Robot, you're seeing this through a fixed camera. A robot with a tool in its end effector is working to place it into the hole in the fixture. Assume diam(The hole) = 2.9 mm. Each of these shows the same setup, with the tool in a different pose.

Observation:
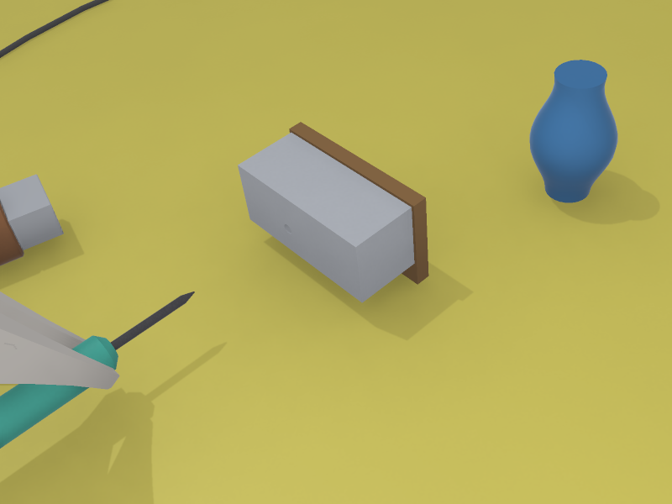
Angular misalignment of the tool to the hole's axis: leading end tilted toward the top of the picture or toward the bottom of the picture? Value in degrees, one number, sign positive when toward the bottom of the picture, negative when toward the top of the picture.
0
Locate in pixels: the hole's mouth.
(287, 229)

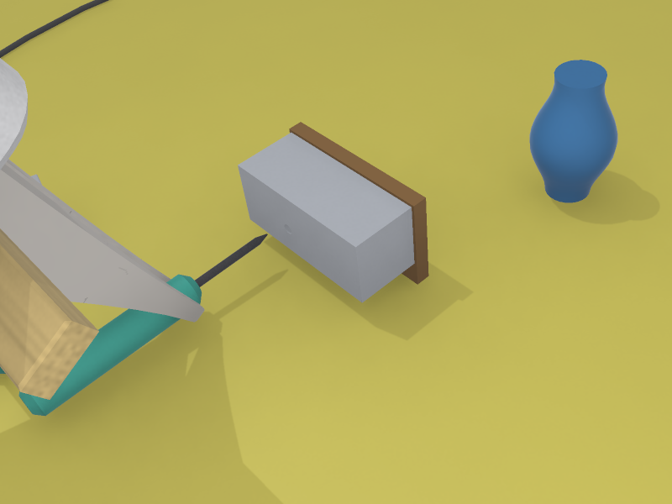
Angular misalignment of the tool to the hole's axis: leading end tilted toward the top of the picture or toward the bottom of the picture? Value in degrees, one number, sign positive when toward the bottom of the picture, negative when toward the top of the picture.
-2
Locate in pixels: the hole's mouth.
(287, 229)

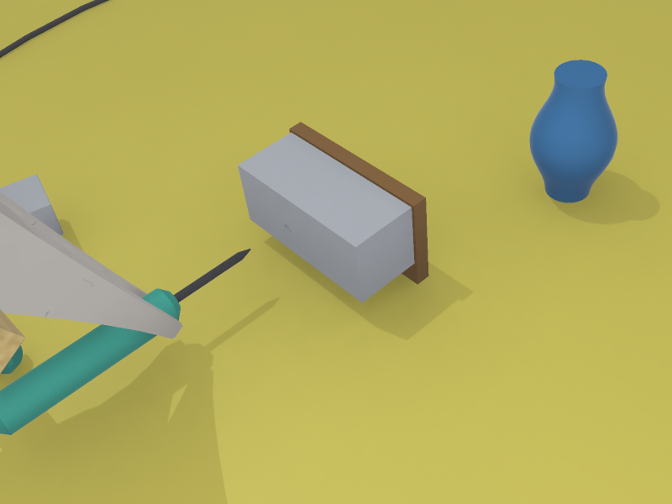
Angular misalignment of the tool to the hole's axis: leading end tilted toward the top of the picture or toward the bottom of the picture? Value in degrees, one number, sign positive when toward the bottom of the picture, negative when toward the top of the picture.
0
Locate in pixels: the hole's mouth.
(287, 229)

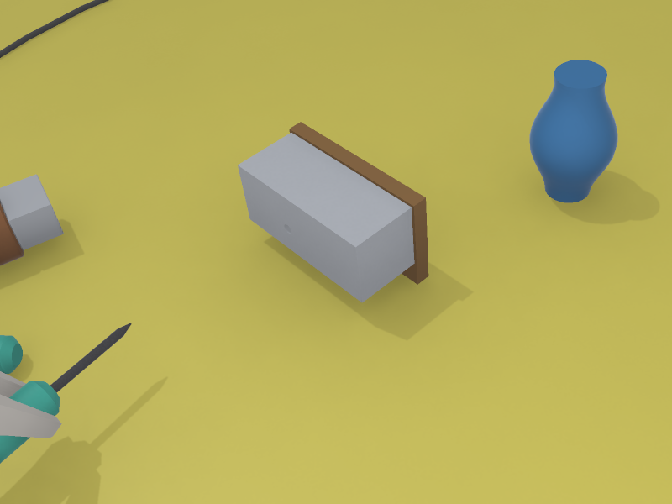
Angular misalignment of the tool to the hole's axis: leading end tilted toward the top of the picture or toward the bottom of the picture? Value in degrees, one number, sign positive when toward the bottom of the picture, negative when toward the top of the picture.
-6
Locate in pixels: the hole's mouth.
(287, 229)

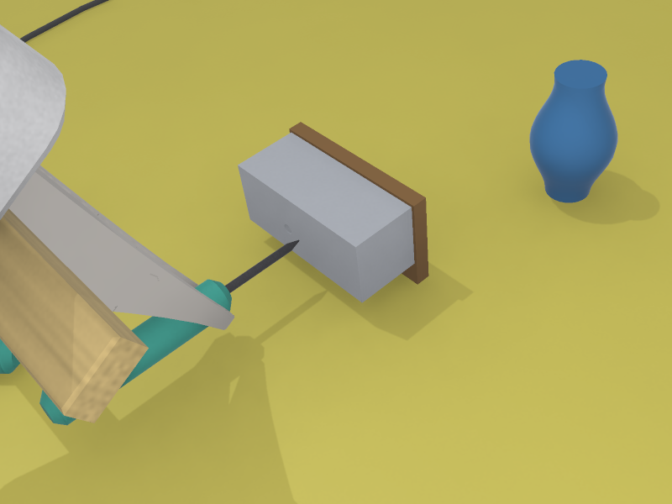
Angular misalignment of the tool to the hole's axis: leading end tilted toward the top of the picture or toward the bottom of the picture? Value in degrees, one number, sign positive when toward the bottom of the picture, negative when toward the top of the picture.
0
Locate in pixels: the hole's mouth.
(287, 229)

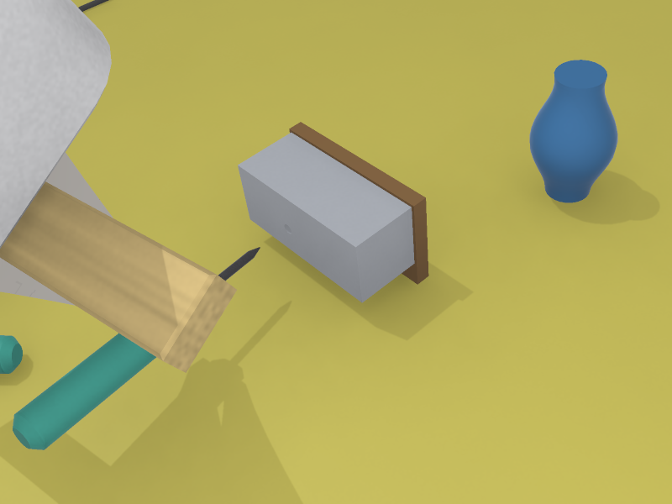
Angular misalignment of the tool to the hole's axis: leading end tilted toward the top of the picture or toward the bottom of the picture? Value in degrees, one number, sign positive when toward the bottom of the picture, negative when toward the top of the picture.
-4
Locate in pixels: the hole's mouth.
(287, 229)

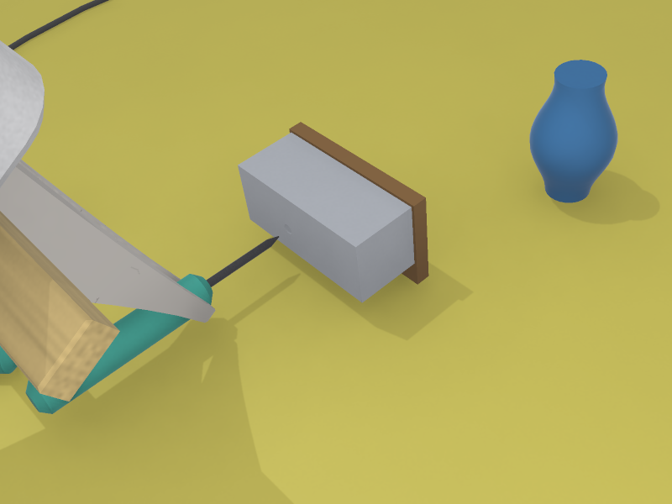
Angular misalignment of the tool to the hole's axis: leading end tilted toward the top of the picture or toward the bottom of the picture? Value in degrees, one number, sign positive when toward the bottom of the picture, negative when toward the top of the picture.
0
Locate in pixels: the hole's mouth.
(287, 229)

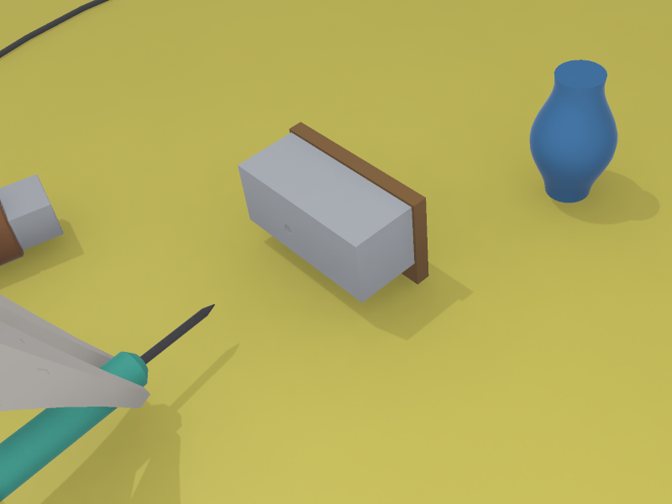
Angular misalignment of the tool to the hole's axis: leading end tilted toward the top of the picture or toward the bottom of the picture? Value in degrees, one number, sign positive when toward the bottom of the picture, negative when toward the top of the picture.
-3
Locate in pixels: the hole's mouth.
(287, 229)
